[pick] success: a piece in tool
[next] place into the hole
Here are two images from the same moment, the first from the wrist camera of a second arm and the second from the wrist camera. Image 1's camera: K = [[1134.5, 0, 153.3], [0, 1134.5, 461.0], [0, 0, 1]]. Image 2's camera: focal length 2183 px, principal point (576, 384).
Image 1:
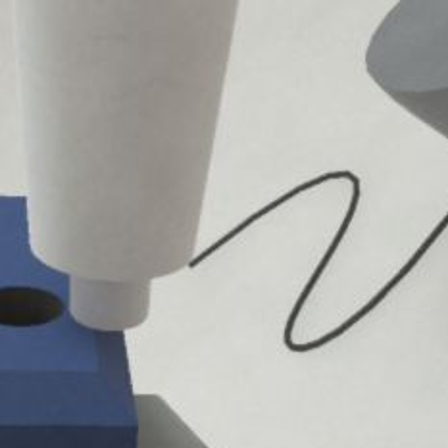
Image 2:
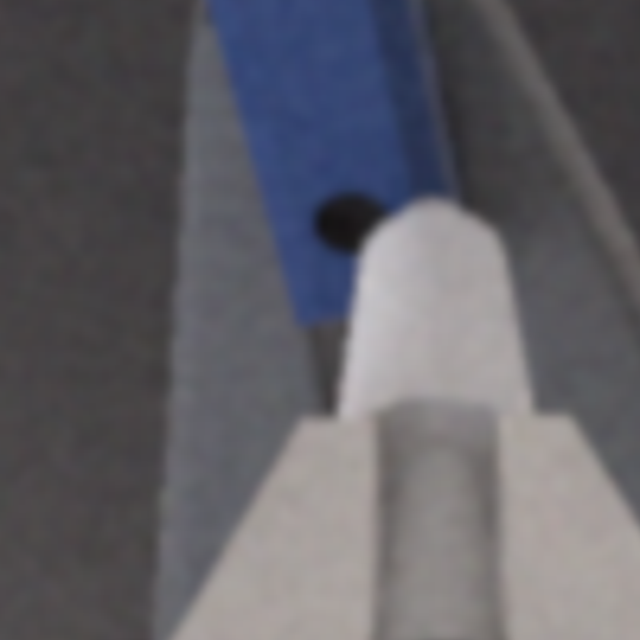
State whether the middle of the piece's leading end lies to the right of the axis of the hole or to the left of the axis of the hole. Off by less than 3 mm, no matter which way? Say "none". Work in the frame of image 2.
Right

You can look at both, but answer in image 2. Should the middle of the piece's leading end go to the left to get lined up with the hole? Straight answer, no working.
Yes

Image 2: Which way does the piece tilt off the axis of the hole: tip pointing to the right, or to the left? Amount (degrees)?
0 degrees

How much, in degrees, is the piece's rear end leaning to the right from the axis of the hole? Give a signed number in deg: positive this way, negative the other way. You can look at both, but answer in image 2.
0
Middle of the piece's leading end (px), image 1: (109, 313)
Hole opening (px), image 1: (19, 305)
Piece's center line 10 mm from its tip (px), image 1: (116, 171)
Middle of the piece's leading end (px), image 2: (433, 226)
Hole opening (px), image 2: (352, 224)
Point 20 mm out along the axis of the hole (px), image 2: (347, 397)
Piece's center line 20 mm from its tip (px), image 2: (436, 399)
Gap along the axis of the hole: 0.2 mm
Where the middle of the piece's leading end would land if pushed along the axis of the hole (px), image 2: (433, 225)
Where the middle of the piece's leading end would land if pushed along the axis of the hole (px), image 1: (109, 315)
